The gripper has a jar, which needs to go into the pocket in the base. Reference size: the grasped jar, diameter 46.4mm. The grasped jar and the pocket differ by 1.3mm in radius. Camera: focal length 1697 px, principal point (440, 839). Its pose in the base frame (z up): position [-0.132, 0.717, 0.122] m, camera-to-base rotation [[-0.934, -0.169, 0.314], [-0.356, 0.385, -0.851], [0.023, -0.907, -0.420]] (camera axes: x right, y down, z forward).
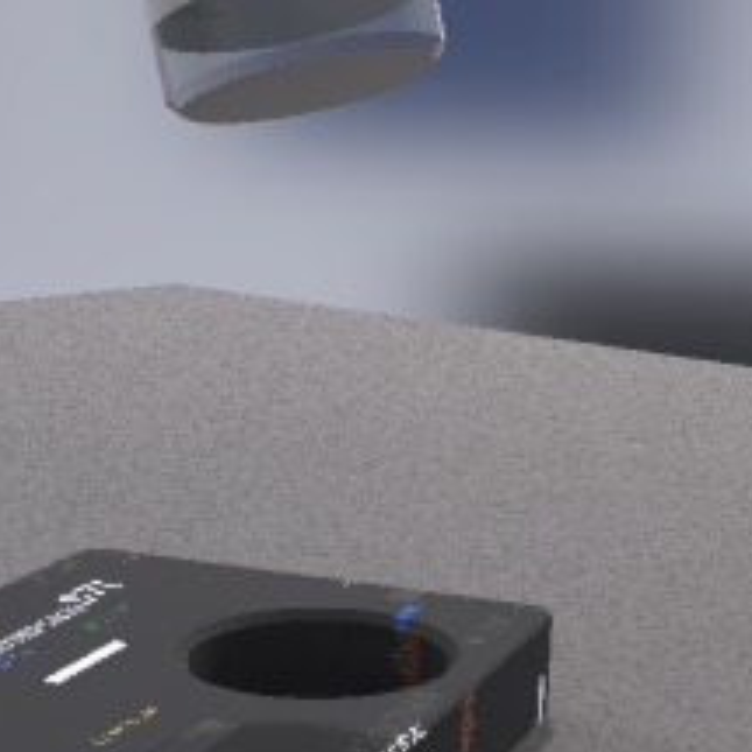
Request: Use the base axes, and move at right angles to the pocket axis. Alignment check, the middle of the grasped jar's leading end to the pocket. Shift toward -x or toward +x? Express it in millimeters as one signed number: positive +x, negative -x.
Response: -1
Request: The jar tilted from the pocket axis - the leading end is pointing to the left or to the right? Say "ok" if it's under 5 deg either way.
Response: right
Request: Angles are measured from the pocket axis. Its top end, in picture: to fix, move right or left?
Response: right
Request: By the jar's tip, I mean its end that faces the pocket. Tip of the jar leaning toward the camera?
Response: Yes
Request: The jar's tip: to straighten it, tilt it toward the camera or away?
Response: Away, by 11.9°.
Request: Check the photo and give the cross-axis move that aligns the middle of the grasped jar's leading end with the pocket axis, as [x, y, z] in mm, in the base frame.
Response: [-1.1, 0.4, 0.0]
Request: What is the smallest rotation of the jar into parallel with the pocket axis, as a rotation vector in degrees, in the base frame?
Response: [-5, -16, 0]
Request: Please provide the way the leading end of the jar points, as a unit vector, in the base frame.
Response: [-0.28, 0.09, -0.96]
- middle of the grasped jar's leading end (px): (308, 88)
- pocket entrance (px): (317, 649)
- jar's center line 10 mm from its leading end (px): (294, 22)
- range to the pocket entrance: 31.8 cm
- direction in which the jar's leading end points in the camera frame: [0.20, 0.95, 0.24]
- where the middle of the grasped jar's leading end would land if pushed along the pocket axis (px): (313, 648)
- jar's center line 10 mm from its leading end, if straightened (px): (307, 20)
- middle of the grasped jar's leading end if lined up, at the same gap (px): (313, 88)
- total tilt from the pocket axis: 16.9 deg
